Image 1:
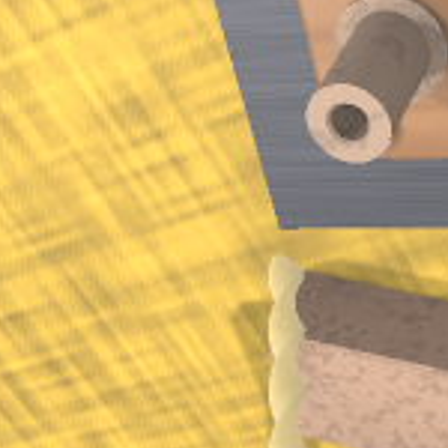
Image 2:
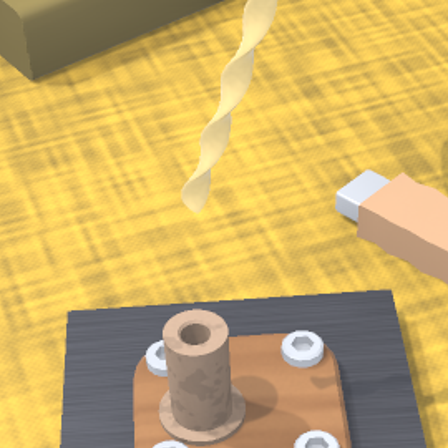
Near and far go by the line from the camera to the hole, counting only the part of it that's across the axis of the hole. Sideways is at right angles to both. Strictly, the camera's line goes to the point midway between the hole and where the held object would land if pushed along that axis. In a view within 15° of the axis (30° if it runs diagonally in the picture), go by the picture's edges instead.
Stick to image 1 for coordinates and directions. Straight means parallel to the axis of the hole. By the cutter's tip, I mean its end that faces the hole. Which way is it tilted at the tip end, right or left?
left
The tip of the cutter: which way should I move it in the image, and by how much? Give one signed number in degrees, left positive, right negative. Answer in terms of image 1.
-16°
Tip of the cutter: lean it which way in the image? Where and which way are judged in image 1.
Right
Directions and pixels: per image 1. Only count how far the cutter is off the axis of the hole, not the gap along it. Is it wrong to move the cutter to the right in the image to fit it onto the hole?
Yes
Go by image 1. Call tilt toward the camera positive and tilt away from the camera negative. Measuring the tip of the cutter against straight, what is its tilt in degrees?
-11°
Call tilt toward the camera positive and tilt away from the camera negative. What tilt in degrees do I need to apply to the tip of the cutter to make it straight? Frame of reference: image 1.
+11°
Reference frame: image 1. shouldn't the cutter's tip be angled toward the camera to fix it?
yes
